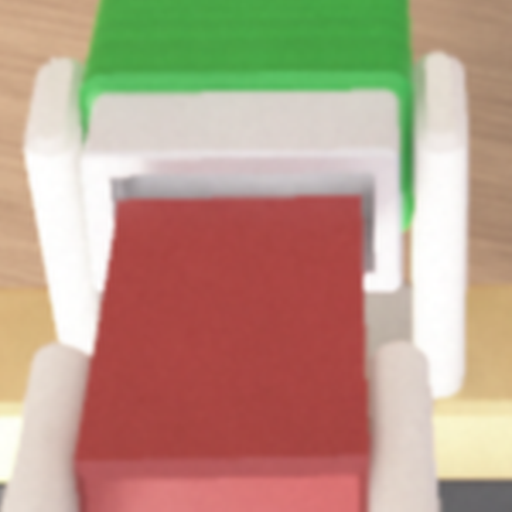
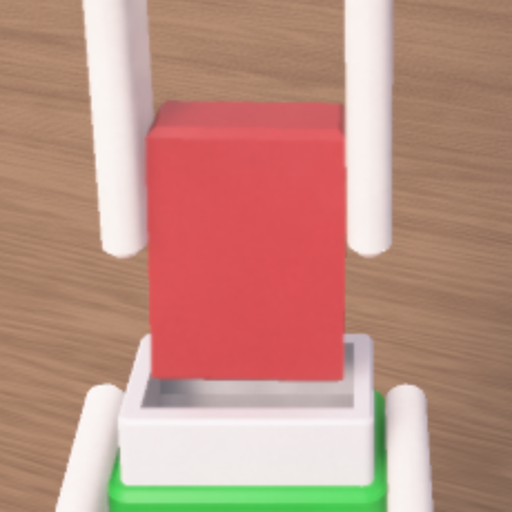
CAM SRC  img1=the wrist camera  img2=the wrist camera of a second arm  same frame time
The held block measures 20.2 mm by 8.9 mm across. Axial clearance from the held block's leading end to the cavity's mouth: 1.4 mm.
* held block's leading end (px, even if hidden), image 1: (242,233)
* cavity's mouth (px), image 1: (243,225)
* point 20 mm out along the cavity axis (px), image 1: (228,420)
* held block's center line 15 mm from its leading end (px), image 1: (233,369)
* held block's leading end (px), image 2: (251,360)
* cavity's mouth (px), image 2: (251,374)
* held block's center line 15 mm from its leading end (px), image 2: (250,233)
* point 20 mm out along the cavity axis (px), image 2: (246,208)
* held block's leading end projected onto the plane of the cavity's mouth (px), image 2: (251,371)
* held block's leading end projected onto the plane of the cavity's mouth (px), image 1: (242,221)

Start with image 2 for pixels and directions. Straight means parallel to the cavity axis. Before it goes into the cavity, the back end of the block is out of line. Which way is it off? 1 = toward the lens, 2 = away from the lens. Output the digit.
2

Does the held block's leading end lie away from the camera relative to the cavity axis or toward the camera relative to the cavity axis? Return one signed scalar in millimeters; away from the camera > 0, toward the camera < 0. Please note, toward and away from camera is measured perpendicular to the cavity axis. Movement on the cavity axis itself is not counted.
0

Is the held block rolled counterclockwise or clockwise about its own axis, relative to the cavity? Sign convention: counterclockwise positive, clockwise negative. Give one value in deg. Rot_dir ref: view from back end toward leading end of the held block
0

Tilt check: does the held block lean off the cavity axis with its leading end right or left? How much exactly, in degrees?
1° left

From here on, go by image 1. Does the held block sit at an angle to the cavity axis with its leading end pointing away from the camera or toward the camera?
away

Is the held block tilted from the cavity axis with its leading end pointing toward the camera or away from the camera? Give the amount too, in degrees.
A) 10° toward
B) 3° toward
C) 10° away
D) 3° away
D
